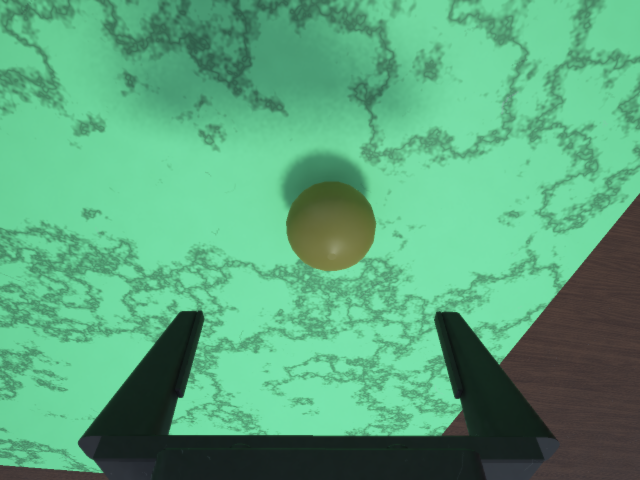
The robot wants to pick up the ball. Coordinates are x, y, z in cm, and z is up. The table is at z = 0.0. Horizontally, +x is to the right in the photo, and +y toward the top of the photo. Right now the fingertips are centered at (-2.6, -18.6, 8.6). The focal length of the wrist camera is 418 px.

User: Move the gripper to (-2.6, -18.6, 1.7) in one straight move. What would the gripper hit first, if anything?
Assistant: Nothing

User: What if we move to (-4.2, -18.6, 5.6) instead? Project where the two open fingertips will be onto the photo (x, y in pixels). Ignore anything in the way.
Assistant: (179, 252) and (376, 253)

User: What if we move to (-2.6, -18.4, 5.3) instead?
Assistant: (221, 243) and (417, 243)

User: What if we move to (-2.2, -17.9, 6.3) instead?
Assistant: (227, 250) and (437, 251)

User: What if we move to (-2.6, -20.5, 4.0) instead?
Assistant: (234, 260) and (404, 260)

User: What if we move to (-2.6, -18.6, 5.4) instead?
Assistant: (222, 247) and (416, 248)

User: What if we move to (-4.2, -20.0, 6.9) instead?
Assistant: (178, 302) and (377, 302)

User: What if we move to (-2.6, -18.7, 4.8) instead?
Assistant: (225, 240) and (414, 241)

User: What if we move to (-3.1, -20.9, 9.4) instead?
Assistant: (196, 375) and (413, 376)
